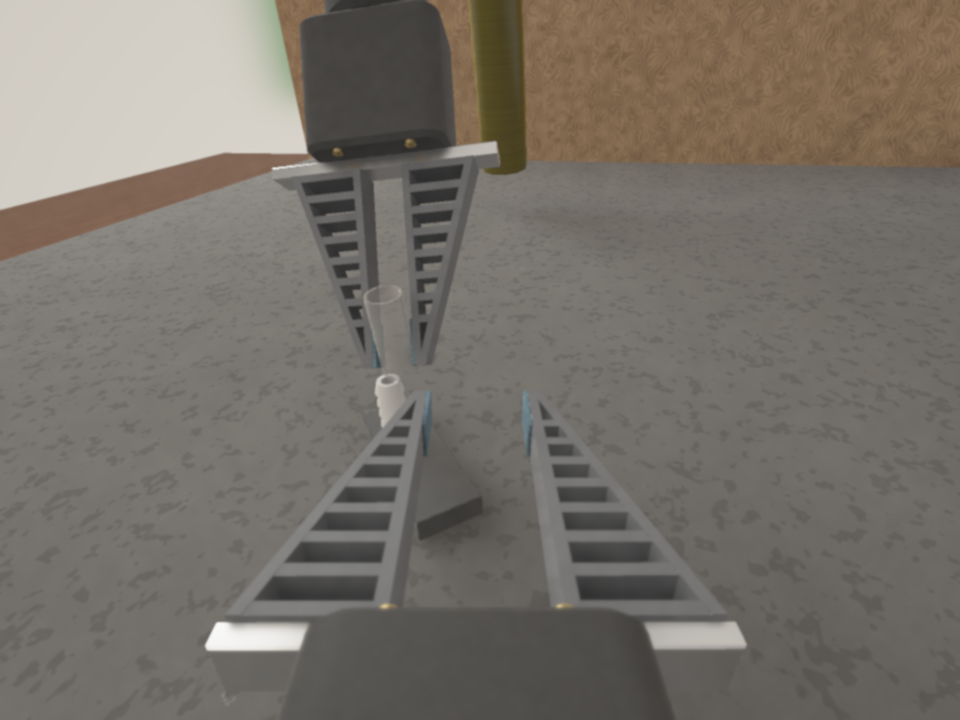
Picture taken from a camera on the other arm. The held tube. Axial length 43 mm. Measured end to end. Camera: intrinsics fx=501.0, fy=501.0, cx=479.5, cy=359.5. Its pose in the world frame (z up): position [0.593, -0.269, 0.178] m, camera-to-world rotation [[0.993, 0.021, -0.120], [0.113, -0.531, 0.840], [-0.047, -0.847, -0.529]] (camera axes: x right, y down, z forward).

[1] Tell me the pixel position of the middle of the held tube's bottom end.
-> (400, 370)
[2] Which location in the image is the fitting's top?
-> (387, 380)
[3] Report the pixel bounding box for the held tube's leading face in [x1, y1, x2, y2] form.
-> [383, 359, 418, 381]
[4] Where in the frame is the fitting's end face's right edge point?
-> (399, 378)
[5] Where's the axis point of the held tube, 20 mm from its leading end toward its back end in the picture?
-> (392, 336)
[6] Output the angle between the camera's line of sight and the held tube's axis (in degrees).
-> 53.7
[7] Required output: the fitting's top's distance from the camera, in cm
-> 25.5 cm
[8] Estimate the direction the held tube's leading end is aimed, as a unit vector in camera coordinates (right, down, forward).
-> [0.09, 0.80, 0.60]
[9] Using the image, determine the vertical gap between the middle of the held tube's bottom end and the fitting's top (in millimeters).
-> 5.5
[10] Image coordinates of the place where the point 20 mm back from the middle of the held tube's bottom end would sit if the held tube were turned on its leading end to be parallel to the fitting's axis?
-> (395, 334)
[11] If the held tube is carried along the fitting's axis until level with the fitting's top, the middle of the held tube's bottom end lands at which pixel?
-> (402, 379)
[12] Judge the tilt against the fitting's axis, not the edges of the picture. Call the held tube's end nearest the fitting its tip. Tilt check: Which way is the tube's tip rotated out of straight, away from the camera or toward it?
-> The tip is rotated 4.1° away from the camera.
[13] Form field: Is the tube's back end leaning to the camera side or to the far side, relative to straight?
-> The back end leans 4.1° to the camera side.
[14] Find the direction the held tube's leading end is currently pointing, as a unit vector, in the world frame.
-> [0.04, 0.09, -1.00]
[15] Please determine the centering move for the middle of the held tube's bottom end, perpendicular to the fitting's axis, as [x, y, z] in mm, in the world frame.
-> [-7.1, -1.0, 0.0]
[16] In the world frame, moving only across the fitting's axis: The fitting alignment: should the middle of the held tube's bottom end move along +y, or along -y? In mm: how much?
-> 1.0 mm -y
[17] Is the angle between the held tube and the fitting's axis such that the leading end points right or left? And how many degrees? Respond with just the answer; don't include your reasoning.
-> 3.7 deg right
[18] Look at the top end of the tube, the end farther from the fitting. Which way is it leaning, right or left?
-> Left
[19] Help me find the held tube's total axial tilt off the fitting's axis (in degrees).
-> 5.6
